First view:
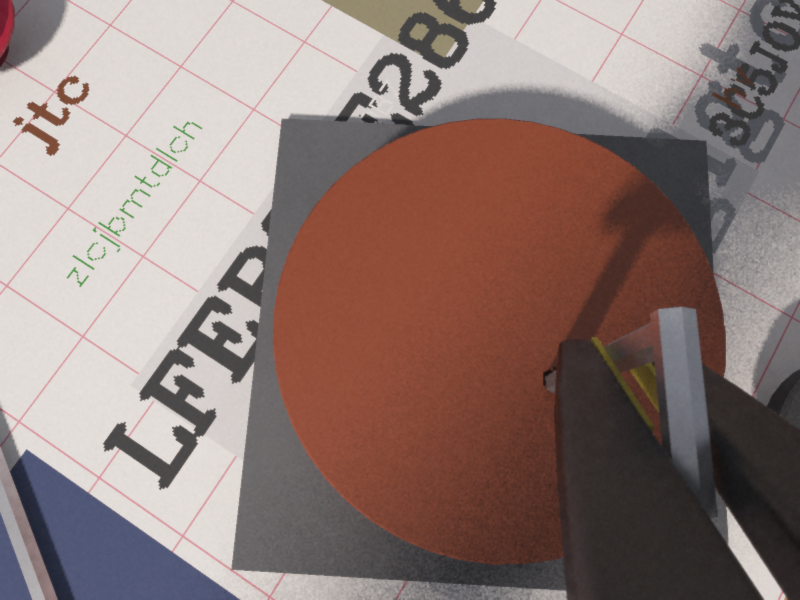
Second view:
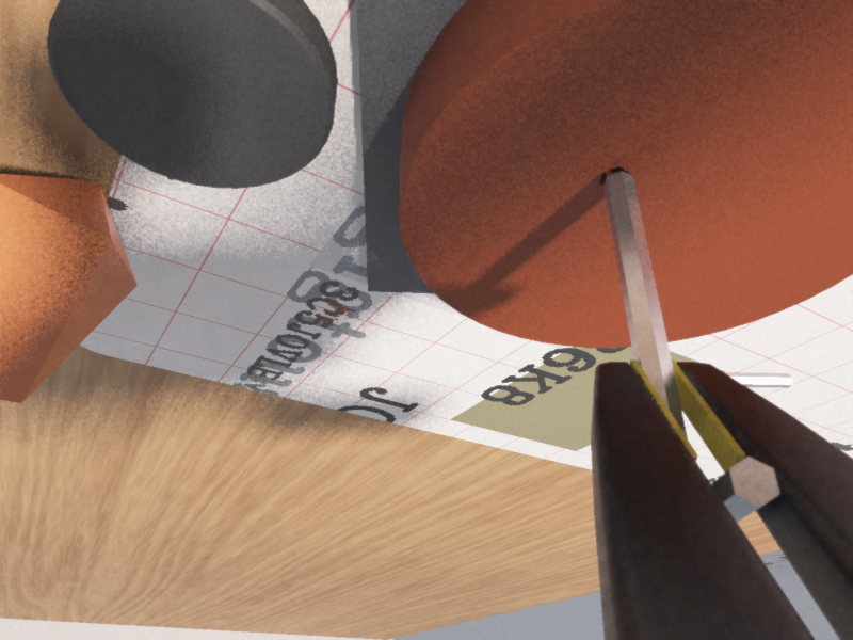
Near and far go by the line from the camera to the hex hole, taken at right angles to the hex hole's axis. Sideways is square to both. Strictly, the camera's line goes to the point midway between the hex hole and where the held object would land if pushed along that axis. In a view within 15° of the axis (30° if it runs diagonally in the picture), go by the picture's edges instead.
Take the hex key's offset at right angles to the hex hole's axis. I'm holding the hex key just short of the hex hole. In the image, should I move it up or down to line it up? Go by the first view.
up

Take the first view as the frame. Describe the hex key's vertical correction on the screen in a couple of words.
Move it up
